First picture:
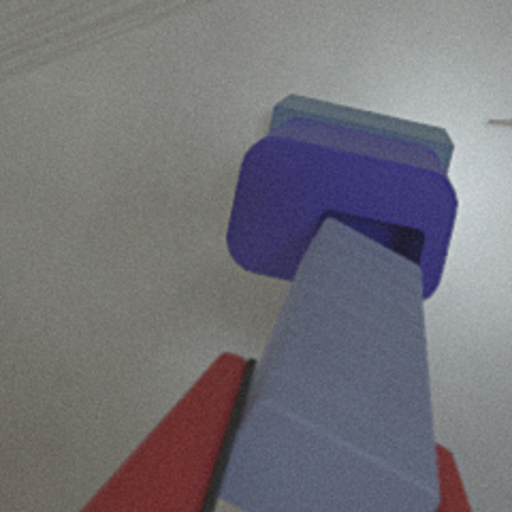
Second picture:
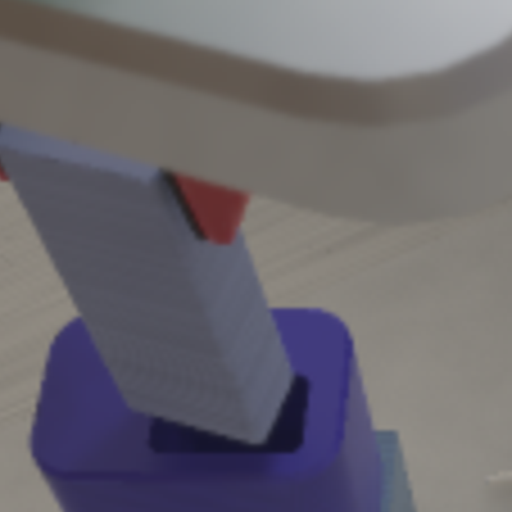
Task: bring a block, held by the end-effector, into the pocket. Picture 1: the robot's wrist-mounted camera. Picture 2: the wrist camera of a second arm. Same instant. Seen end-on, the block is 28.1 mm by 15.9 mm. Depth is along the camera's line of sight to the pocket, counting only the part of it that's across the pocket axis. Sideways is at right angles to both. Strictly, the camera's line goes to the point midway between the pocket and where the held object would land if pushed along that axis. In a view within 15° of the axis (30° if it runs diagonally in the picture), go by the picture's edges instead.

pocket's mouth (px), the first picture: (367, 249)
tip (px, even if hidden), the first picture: (360, 267)
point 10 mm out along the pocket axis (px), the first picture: (366, 261)
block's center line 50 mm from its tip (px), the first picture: (342, 377)
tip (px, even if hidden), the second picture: (209, 390)
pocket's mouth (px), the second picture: (228, 413)
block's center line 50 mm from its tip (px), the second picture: (139, 231)
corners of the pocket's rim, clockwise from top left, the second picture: (159, 374), (311, 374), (301, 453), (146, 452)
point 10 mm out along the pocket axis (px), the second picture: (218, 384)
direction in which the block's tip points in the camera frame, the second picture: [0.10, 0.48, 0.87]
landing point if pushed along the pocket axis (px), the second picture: (221, 420)
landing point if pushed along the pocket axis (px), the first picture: (361, 254)

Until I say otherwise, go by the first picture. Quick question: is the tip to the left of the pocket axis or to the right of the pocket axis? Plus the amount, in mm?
left, 1 mm

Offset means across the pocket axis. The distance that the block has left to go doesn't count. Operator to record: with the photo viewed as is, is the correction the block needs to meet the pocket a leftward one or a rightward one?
Rightward

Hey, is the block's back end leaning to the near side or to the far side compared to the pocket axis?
far side

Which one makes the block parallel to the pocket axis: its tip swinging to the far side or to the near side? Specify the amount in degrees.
far side, 3°

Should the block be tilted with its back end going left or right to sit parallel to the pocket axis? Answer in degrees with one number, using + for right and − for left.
1

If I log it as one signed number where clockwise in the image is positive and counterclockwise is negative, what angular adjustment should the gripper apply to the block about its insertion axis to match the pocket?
-17°

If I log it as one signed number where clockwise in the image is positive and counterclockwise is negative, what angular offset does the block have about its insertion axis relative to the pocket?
17°
